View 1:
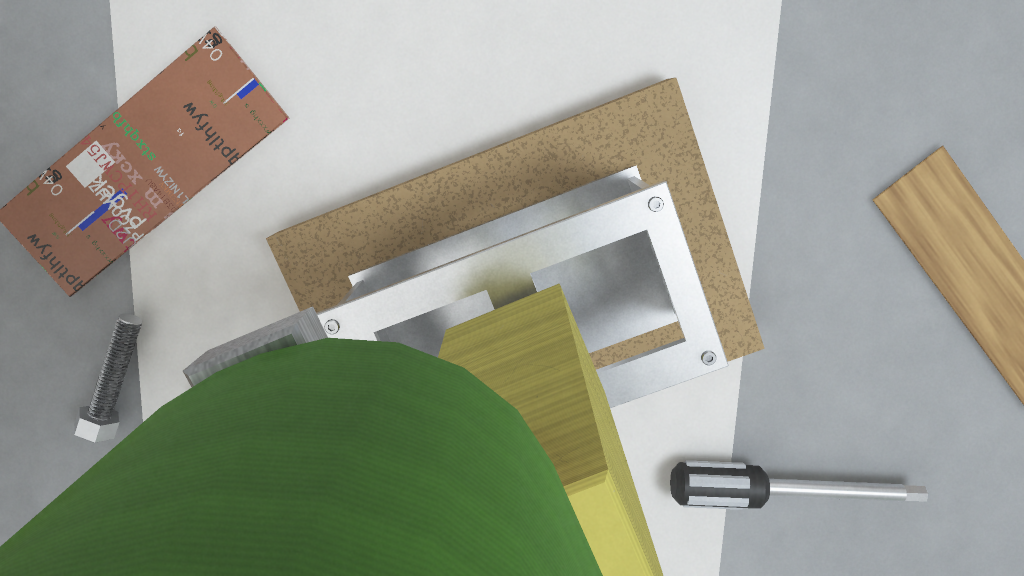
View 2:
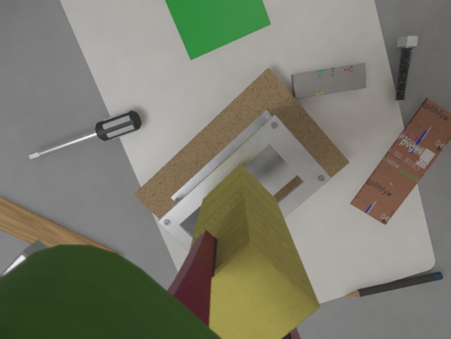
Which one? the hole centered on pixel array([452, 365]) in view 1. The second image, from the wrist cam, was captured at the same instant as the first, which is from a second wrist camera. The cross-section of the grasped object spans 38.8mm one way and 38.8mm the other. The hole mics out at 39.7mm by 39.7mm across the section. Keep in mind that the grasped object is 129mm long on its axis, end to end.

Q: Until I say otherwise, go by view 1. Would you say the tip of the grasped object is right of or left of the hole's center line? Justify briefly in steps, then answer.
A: Tip at (525, 359), hole at (452, 365)
Gap along the axis ≈ 5.5 mm
Pushed straight in, it lands at (525, 353)
Its miss has a component of 71.7 px right
Scale that way ≈ 3.04 px/mm
Offset = 71.7 / 3.04 = 23.6 mm
Answer: Right

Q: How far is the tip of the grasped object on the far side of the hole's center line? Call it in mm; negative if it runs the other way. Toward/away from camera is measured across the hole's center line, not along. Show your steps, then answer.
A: View 1: tip at (525, 359), hole at (452, 365)
View 2: tip at (239, 198), hole at (267, 180)
Let g be the gap along the axis, d the offset away from view 1's camera, and s the offset to the right in view 1
s ≈ 23.6 mm
In view 1 it looks -6.9 mm out along the axis: 0.33 g + 0.93 d - 0.13 s = -6.9
In view 2 it looks 5.1 mm out along the axis: 0.28 g - 0.95 d - 0.1 s = 5.1
Solving: g = 5.7 mm, d = -6.2 mm
Answer: -6.2

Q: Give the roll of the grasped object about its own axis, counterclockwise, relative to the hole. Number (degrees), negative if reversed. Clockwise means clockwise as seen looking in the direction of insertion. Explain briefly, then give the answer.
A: Across its tip, its midline runs from (474, 380) to (578, 338)
Matched to the hole, that would run from (473, 378) to (579, 339)
So it's rolled about 2° counterclockwise
Answer: 2
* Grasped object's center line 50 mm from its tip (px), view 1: (529, 421)
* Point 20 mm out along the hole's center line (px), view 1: (447, 386)
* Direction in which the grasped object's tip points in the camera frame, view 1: [0.00, -0.23, 0.97]
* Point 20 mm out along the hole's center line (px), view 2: (270, 188)
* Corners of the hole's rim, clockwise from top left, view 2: (230, 179), (269, 143), (303, 182), (264, 215)
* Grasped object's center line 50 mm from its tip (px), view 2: (241, 224)
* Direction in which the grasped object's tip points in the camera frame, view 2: [0.00, -0.23, 0.97]
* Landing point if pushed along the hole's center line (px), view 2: (239, 196)
